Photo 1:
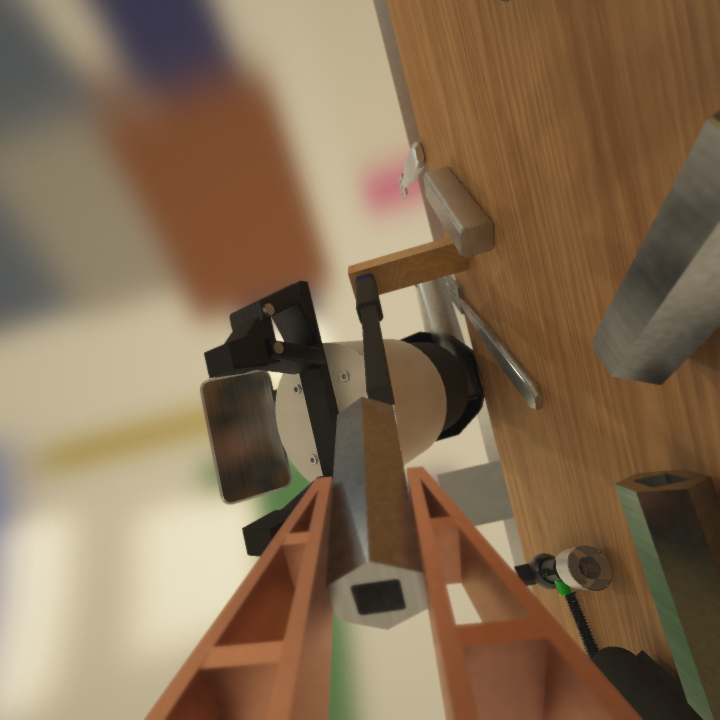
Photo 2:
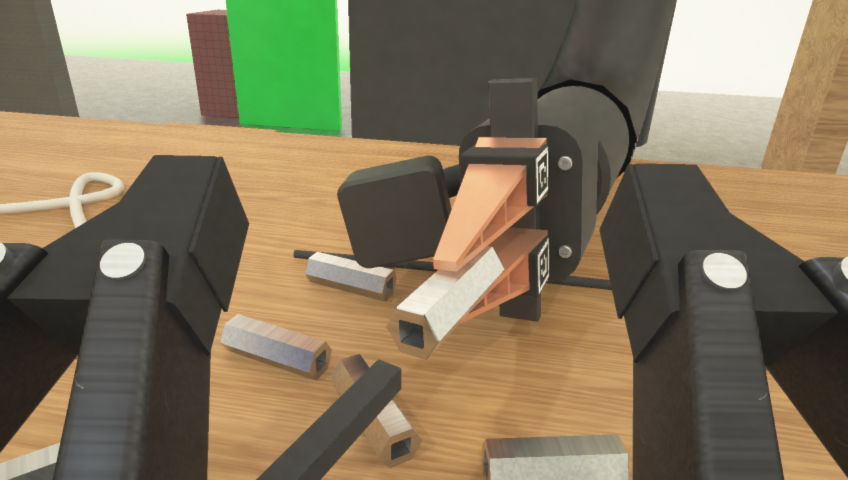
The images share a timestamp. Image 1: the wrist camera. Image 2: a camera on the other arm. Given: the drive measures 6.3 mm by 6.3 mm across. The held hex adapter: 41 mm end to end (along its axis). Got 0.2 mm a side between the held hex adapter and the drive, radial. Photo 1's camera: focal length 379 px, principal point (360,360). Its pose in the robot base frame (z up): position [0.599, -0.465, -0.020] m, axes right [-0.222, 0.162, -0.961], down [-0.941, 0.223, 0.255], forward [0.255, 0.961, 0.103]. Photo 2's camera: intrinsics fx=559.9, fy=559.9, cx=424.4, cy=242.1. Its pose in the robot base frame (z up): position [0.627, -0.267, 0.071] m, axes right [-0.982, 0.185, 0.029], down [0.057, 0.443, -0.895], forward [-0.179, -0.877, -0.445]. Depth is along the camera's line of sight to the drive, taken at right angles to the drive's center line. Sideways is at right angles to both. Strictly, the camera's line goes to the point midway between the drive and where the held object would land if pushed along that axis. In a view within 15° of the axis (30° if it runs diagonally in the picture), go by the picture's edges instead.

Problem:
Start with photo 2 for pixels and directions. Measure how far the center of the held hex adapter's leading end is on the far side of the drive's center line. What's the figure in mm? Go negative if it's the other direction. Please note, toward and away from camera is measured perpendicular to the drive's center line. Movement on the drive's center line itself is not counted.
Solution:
-2.5
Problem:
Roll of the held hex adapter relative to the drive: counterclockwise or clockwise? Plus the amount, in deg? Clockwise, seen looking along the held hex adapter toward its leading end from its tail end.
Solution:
Clockwise, 5 degrees
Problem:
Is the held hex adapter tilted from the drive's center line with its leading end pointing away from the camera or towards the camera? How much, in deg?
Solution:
0 degrees
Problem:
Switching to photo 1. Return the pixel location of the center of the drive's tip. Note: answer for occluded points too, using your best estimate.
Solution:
(380,397)
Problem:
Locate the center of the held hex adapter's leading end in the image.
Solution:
(367,422)
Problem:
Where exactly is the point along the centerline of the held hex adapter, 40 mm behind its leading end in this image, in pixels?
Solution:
(378,589)
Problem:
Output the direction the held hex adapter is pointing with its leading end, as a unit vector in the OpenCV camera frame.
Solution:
[-0.02, -0.43, 0.90]
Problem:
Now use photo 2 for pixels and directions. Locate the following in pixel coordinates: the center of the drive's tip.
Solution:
(389,374)
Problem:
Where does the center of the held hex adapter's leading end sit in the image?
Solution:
(411,334)
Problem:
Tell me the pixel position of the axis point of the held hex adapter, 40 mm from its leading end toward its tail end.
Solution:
(479,266)
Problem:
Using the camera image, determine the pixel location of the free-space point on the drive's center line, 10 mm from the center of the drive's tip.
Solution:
(411,351)
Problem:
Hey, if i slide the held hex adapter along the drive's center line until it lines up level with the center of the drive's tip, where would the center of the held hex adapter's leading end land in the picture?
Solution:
(385,360)
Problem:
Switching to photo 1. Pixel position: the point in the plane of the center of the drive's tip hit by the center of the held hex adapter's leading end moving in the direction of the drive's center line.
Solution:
(366,397)
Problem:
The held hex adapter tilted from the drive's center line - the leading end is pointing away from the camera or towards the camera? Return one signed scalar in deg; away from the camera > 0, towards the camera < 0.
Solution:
0
